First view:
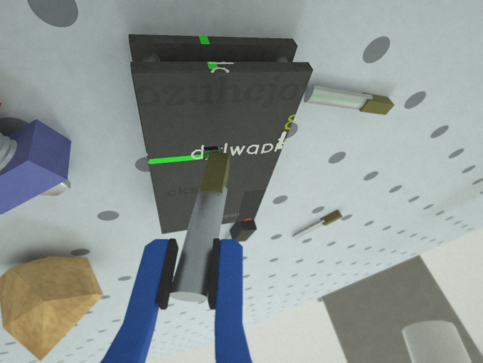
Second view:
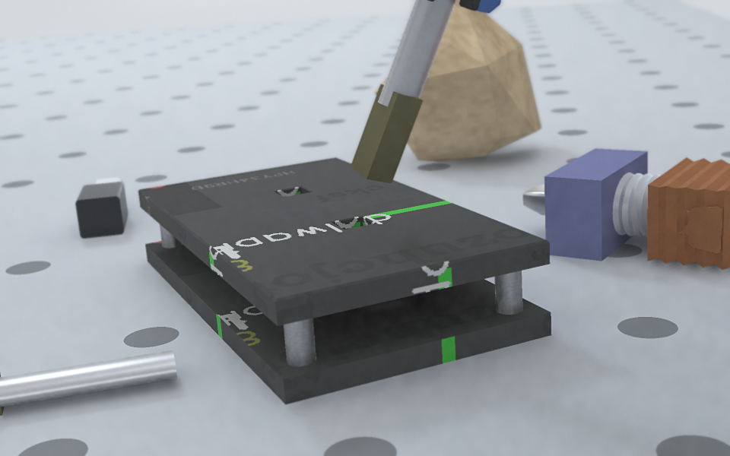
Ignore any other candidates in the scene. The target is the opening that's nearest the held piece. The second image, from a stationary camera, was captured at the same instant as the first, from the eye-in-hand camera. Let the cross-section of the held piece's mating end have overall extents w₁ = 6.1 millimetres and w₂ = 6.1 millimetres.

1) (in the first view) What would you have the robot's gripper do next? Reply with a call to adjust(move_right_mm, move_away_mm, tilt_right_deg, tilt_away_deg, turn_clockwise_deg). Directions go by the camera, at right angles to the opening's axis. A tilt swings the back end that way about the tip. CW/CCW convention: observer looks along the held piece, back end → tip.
adjust(-2.0, 9.1, 18, 16, 8)
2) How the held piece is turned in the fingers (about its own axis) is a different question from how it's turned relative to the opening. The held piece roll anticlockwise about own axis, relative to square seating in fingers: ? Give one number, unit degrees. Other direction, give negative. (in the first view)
0
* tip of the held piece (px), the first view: [220, 159]
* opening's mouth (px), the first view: [212, 153]
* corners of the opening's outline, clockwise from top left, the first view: [204, 147], [222, 146], [220, 157], [203, 159]
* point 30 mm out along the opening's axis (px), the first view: [230, 223]
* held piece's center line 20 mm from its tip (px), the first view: [209, 204]
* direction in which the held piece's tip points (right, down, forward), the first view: [0.08, -0.68, 0.73]
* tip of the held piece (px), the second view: [370, 175]
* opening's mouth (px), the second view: [353, 222]
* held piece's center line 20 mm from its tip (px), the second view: [407, 76]
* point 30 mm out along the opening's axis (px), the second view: [342, 72]
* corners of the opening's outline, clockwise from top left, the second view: [331, 221], [361, 216], [375, 223], [345, 229]
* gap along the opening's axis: 11 mm
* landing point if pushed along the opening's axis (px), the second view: [374, 232]
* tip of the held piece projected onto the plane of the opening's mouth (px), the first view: [213, 135]
